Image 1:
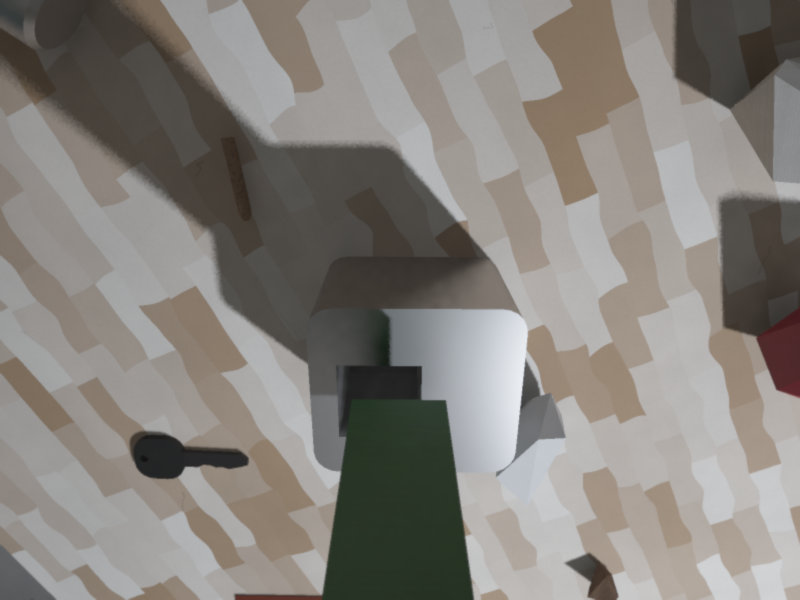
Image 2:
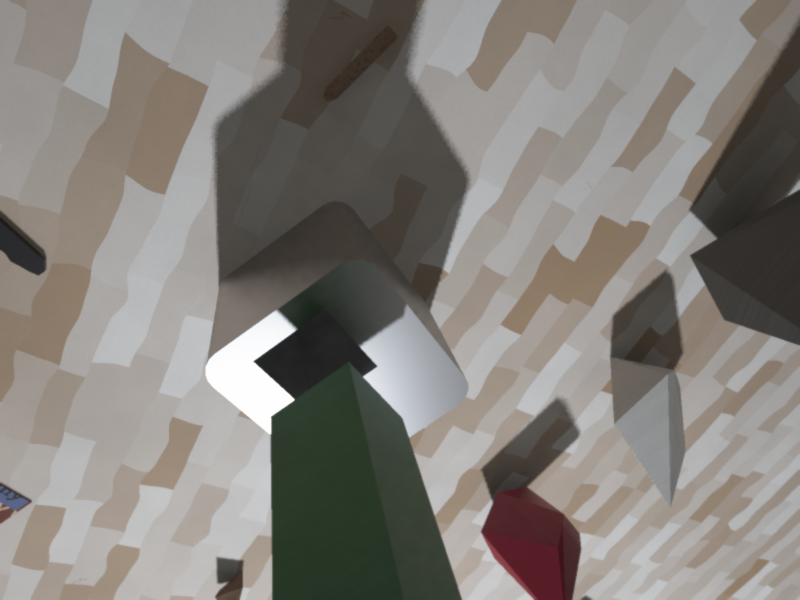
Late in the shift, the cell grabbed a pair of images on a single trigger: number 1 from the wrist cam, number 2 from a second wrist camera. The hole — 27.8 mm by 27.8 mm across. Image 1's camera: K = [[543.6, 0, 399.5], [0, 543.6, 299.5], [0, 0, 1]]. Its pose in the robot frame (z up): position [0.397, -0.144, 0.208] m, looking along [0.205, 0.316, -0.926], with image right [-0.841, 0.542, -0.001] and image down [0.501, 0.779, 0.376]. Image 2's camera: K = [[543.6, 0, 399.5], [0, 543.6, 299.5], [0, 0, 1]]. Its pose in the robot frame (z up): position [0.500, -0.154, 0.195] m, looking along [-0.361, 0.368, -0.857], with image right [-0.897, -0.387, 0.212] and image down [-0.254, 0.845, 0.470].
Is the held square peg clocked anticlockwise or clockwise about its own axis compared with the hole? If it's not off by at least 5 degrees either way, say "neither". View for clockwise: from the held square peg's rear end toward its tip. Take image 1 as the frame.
neither
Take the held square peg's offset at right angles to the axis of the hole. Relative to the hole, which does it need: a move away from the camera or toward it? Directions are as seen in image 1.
away
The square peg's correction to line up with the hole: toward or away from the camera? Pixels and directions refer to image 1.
Away
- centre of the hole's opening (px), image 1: [379, 402]
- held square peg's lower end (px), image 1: [398, 438]
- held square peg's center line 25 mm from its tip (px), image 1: [398, 498]
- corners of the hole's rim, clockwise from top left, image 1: [336, 365], [422, 366], [420, 437], [339, 437]
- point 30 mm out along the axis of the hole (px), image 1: [375, 461]
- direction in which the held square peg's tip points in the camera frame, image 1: [0.00, -0.38, 0.93]
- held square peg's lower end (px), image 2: [338, 417]
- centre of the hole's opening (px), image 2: [317, 364]
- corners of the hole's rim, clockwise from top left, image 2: [252, 361], [325, 309], [377, 366], [309, 413]
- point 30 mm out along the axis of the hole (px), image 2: [326, 428]
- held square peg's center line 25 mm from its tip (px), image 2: [350, 483]
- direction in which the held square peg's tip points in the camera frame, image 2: [-0.21, -0.47, 0.86]
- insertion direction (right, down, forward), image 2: [-0.21, -0.47, 0.86]
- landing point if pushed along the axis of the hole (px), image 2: [331, 375]
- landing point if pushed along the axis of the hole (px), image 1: [398, 400]
